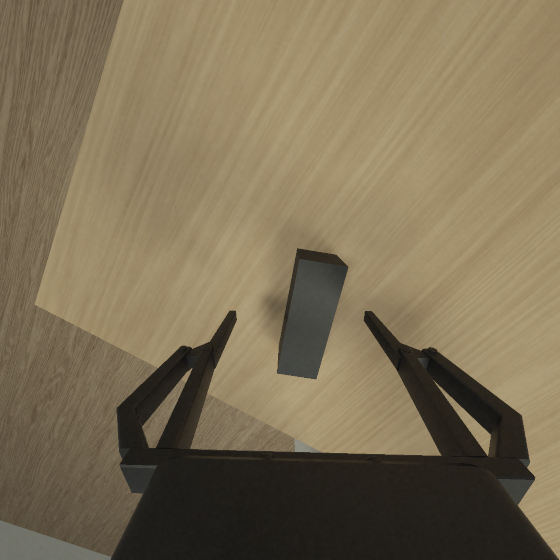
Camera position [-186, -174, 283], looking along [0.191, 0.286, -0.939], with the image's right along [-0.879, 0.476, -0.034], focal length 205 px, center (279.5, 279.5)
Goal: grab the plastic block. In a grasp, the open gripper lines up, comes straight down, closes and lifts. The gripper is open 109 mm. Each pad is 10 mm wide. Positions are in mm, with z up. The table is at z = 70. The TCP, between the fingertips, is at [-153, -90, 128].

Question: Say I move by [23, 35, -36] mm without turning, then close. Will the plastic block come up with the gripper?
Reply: Yes
